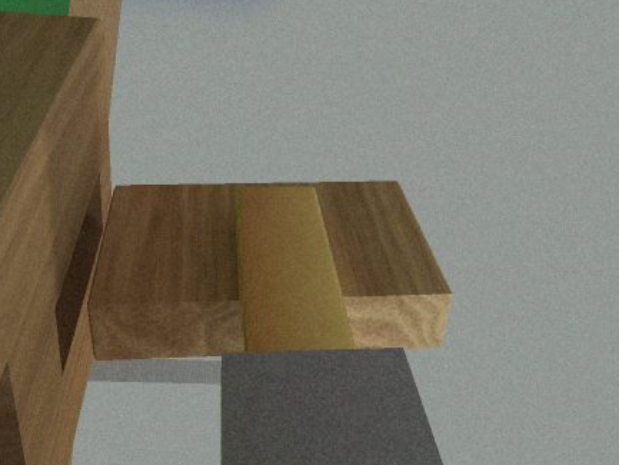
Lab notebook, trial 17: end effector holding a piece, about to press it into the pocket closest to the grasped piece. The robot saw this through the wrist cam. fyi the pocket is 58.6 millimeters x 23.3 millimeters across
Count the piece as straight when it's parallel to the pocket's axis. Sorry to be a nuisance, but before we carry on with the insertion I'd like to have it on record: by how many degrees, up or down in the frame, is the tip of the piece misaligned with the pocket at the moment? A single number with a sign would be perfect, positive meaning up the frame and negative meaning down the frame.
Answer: -3.6°
